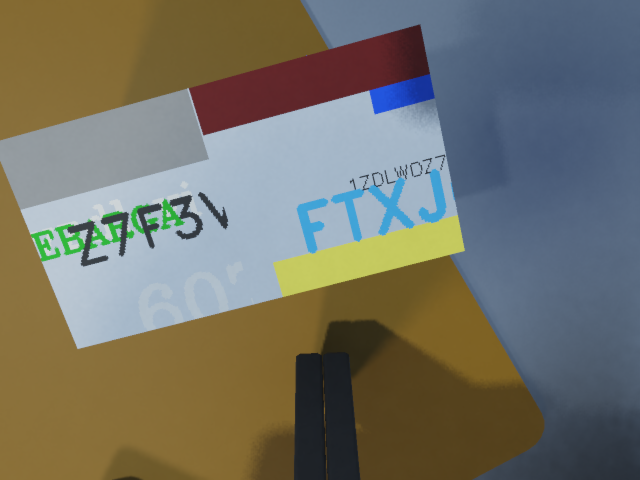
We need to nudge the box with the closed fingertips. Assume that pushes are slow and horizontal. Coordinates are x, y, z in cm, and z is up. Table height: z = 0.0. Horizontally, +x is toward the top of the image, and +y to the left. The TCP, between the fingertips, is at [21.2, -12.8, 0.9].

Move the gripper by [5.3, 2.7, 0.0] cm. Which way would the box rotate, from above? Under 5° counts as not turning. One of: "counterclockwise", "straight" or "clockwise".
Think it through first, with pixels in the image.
The push goes from [323, 376] to [207, 174].
In the image, it goes mostly up.
The center of mass is at [253, 186]. Projected to the push's height, it's at [260, 181].
The push's line passes left of the center of mass.
Pushing up, left of the center of mass, turns it clockwise.
Answer: clockwise

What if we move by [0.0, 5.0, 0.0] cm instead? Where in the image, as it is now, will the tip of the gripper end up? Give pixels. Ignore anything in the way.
[131, 377]

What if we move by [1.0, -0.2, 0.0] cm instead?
[329, 341]
